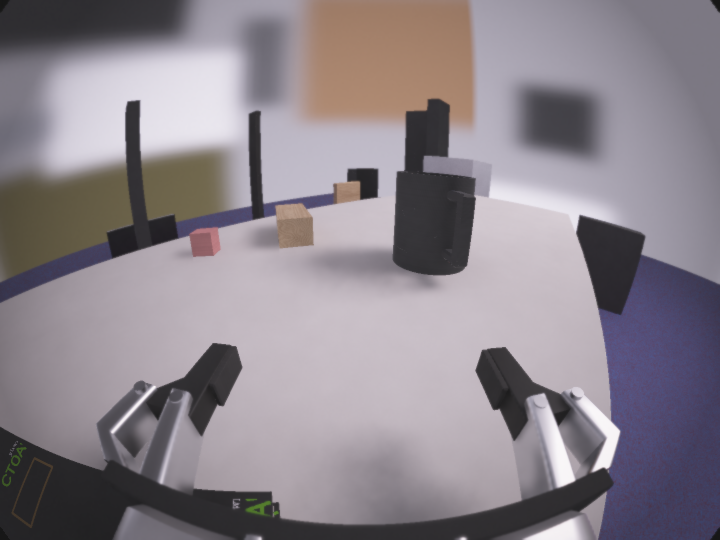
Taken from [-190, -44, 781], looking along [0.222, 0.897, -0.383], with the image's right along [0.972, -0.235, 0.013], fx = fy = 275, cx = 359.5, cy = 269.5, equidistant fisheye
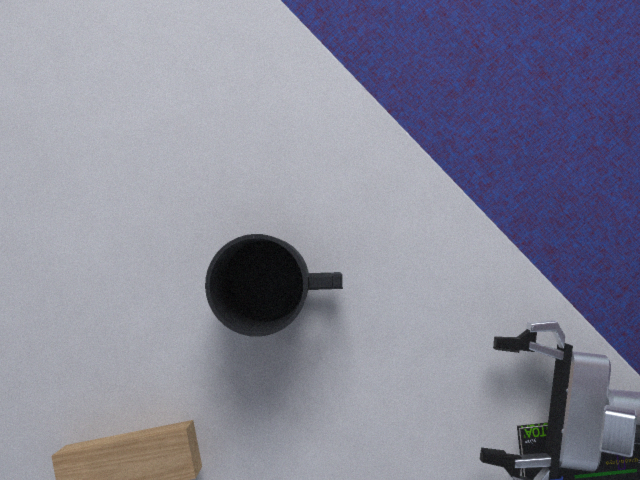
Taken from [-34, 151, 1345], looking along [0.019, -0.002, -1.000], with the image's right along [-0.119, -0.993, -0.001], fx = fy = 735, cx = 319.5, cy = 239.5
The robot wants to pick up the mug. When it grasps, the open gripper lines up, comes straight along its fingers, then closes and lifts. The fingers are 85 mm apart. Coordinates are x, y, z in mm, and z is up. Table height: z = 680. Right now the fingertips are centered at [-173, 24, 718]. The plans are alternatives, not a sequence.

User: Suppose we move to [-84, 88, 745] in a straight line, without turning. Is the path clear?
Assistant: Yes

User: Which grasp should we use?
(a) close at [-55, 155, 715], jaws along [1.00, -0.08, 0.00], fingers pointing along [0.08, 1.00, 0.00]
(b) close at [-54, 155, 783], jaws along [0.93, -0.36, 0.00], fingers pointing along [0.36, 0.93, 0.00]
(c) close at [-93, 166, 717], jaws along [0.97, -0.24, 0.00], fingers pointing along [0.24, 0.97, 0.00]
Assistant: (a)

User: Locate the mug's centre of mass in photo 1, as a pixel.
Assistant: [434, 226]

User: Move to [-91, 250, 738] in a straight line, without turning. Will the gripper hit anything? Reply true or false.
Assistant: true

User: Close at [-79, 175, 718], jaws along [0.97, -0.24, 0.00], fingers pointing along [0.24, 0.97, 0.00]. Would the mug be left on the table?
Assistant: No

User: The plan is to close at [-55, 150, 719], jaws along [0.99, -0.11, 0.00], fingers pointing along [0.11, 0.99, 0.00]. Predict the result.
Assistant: It's held firmly, and lifts cleanly.
